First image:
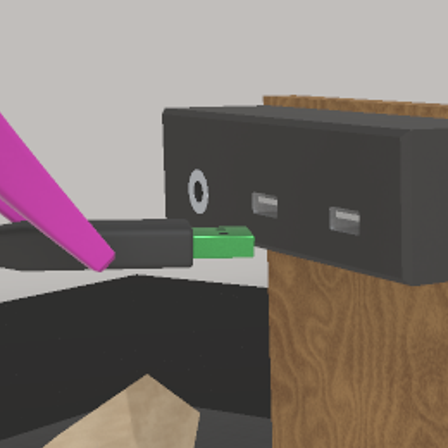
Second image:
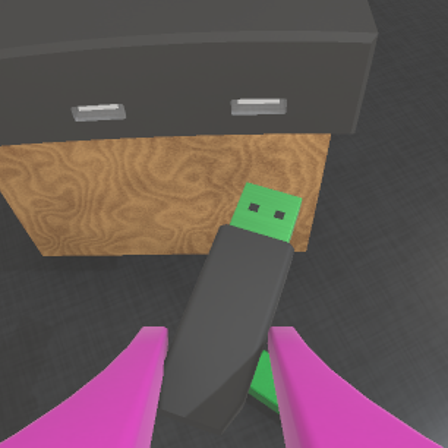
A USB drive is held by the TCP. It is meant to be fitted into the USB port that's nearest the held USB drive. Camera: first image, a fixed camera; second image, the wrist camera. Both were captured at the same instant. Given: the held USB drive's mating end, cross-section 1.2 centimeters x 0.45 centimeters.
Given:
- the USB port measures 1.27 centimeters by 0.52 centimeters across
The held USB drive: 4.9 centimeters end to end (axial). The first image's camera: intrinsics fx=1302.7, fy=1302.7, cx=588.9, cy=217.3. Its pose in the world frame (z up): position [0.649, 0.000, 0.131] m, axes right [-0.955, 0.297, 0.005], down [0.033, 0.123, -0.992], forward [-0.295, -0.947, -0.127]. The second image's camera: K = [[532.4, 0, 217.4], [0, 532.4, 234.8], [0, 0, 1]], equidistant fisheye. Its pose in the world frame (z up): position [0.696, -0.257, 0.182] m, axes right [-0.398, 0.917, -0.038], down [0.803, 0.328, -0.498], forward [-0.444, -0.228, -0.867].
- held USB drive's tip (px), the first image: (250, 241)
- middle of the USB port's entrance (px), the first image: (344, 220)
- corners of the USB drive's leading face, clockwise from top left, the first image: (247, 226), (254, 235), (254, 257), (247, 247)
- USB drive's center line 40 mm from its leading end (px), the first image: (39, 245)
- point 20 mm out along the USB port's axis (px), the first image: (259, 228)
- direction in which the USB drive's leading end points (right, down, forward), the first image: [0.93, -0.01, 0.37]
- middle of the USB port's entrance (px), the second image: (258, 106)
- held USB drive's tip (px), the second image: (273, 195)
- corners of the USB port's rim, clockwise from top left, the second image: (230, 99), (287, 98), (285, 114), (231, 115)
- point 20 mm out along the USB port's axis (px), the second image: (263, 177)
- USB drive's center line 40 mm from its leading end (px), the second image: (207, 375)
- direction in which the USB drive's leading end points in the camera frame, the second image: [0.33, -0.81, 0.49]
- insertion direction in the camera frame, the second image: [0.00, -0.87, 0.50]
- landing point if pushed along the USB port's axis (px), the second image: (267, 113)
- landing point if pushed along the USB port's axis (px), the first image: (349, 232)
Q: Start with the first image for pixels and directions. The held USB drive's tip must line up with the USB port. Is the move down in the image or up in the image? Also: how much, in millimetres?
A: up, 2.6 mm
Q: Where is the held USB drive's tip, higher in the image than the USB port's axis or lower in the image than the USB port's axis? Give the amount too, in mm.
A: lower, 2.6 mm
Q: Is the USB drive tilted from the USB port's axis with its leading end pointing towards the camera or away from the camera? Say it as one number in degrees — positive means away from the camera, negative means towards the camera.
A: -19
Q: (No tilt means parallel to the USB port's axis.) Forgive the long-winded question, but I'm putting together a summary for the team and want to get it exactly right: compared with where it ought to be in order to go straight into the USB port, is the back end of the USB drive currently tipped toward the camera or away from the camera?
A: Away
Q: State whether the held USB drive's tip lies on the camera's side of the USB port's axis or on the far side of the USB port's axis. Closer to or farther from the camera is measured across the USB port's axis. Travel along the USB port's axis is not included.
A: camera's side
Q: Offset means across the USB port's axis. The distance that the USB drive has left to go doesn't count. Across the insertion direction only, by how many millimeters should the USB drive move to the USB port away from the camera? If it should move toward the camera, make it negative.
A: +1.7 mm
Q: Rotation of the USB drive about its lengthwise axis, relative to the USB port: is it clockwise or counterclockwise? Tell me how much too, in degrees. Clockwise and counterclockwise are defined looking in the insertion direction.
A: clockwise, 2°
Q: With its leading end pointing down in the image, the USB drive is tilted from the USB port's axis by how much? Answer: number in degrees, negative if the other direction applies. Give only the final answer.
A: 5
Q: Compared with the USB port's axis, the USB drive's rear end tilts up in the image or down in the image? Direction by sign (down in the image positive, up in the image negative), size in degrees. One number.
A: -5
